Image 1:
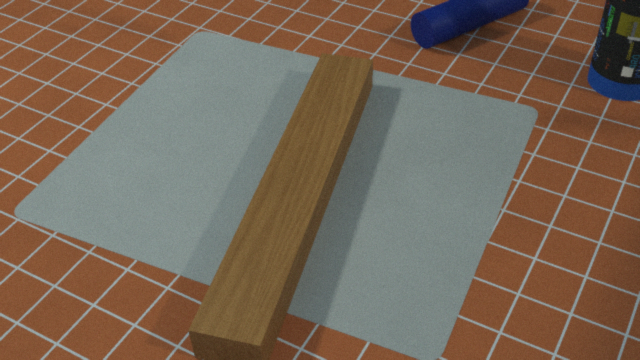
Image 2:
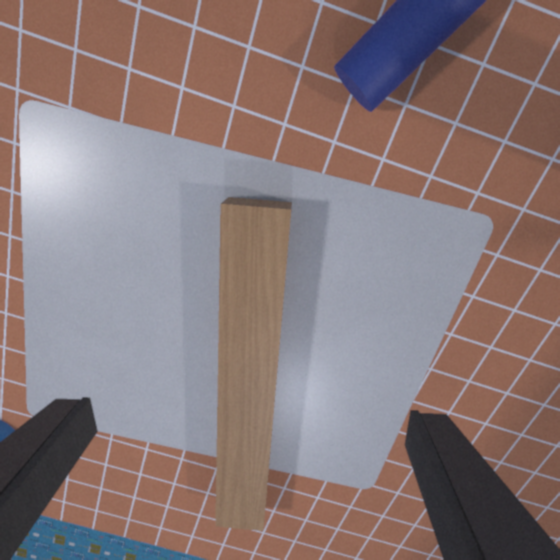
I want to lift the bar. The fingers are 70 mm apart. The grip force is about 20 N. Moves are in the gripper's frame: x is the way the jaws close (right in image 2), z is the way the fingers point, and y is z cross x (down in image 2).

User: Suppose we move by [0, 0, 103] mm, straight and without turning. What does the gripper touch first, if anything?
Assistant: Nothing

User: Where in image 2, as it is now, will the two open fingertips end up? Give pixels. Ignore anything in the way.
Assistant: [204, 265] and [348, 268]

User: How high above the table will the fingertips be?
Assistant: 60 mm
